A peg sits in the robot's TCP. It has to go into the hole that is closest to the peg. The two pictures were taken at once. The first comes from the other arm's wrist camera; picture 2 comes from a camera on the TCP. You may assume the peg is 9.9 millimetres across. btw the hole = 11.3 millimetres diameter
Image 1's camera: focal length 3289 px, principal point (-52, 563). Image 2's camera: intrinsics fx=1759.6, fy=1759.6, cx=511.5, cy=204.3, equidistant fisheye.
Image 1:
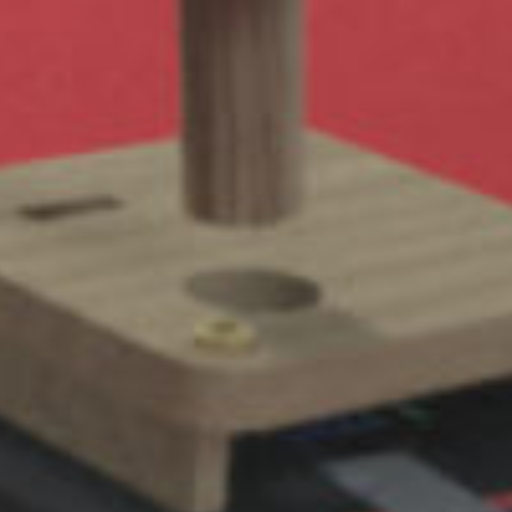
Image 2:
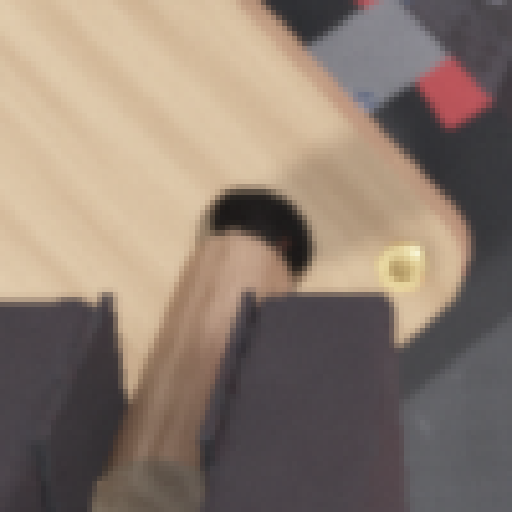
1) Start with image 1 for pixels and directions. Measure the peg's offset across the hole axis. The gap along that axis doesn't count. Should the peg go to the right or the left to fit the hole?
It should go to the right.
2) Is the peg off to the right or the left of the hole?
It's off to the left.
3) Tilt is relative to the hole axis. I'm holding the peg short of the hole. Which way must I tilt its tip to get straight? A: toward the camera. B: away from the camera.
A
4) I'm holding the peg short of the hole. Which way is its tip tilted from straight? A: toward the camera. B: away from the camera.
B
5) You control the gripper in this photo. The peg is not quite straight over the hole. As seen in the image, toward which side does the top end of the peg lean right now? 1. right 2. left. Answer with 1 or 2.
2
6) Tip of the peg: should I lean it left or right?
Left.
